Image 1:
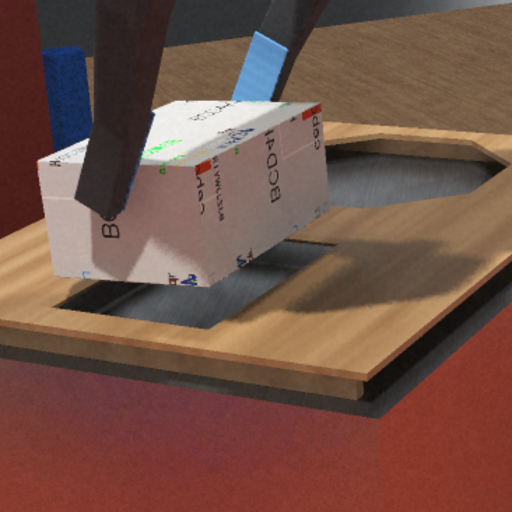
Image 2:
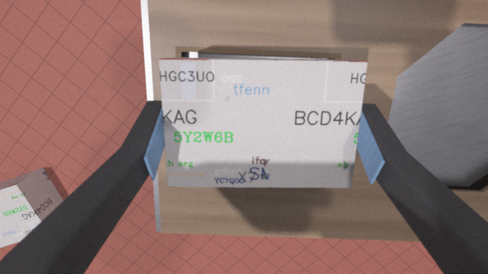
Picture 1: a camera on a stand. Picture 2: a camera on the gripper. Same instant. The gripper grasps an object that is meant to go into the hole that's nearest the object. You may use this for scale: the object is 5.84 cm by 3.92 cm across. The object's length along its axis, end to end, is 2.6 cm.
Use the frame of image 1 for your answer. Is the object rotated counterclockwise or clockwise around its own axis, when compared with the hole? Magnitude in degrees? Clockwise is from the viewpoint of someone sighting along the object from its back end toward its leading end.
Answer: counterclockwise, 2°
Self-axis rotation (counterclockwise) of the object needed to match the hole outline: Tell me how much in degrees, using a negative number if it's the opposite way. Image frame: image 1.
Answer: -2
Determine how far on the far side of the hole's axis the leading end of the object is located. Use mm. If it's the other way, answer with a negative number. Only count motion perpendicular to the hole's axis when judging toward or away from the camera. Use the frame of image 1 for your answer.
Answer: 0
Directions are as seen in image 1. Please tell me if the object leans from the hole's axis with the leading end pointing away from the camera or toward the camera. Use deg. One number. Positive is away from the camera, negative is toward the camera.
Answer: -2
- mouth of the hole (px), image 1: (200, 271)
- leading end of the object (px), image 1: (198, 242)
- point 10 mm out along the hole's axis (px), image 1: (196, 229)
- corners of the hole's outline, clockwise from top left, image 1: (50, 303), (193, 225), (338, 240), (208, 326)
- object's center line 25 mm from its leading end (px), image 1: (185, 134)
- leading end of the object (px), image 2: (256, 111)
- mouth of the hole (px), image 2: (255, 106)
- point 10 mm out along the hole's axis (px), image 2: (256, 112)
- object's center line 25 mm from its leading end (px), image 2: (261, 127)
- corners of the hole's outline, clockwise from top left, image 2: (180, 51), (335, 58), (322, 155), (183, 150)
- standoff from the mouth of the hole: 7 mm
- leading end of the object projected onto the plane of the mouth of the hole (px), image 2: (256, 107)
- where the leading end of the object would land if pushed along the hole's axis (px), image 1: (200, 270)
